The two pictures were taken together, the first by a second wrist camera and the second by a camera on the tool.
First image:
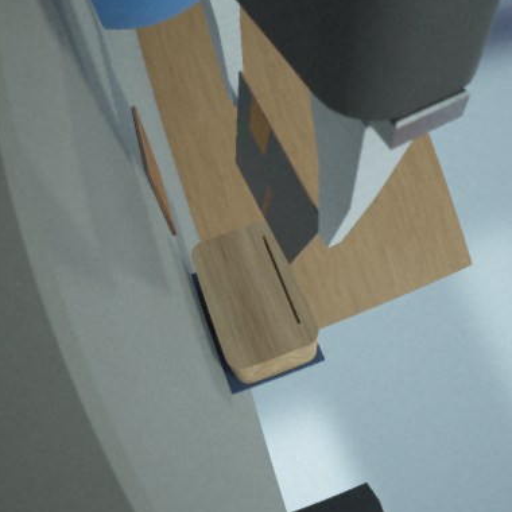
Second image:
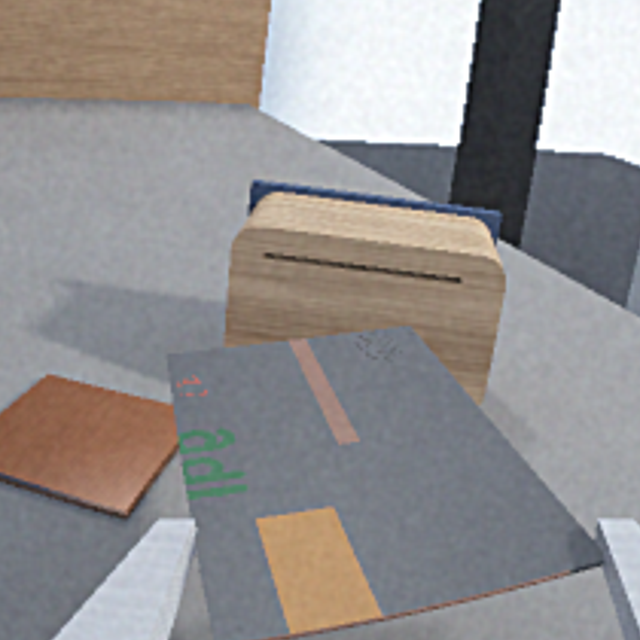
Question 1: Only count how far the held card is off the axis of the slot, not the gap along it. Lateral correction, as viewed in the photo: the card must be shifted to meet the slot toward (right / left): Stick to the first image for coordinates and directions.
Right

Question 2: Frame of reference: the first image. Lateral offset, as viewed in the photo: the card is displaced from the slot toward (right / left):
Left

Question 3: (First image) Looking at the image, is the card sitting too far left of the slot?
Yes

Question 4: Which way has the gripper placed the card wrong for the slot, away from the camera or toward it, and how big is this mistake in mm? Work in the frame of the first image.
Away from the camera, 13 mm.

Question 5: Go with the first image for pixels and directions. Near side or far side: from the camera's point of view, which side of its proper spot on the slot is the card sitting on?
Far side

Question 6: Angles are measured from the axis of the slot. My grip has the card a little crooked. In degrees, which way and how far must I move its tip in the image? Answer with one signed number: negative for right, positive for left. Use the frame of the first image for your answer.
-5.6°

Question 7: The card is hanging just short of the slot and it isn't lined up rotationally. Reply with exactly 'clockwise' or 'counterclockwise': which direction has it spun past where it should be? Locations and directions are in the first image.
counterclockwise

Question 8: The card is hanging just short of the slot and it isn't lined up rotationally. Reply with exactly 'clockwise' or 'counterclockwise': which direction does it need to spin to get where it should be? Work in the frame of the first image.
clockwise

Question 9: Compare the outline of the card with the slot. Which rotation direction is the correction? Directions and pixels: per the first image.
Clockwise

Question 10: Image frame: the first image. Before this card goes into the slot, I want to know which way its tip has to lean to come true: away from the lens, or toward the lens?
Toward the lens
